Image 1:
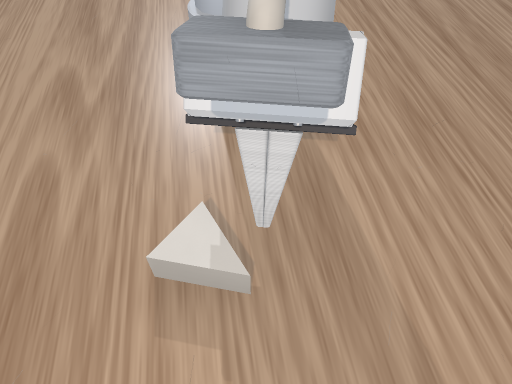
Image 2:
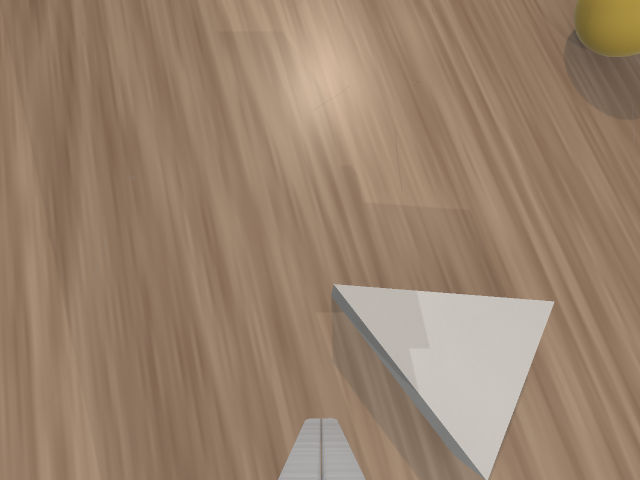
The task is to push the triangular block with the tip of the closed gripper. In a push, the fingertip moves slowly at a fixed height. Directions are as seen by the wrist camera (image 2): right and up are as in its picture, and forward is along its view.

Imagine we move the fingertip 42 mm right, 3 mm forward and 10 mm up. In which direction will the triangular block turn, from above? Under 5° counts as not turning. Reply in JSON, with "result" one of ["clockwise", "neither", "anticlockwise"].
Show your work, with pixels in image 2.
The push goes from (321, 424) to (460, 386).
In image 2, it goes mostly right.
The center of mass is at (443, 350). Projected to the push's height, it's at (451, 350).
The push's line passes below the center of mass.
Pushing right, below the center of mass, turns it counterclockwise.
Answer: {"result": "anticlockwise"}
